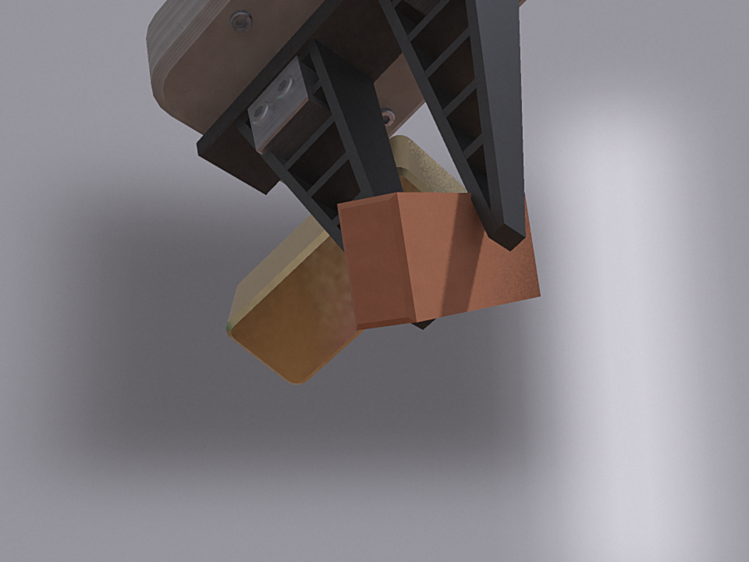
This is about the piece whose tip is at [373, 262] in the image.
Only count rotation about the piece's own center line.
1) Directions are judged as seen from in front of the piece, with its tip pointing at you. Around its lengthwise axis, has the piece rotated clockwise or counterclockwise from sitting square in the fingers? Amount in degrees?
Clockwise, 31 degrees
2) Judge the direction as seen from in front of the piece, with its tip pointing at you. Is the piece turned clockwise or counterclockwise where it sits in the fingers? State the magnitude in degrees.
Clockwise, 31 degrees
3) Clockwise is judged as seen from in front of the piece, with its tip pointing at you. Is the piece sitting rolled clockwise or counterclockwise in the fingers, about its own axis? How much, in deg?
Clockwise, 31 degrees
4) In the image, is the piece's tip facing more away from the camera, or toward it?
Toward
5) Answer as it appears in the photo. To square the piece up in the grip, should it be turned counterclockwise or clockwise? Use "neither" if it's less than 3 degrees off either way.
Counterclockwise
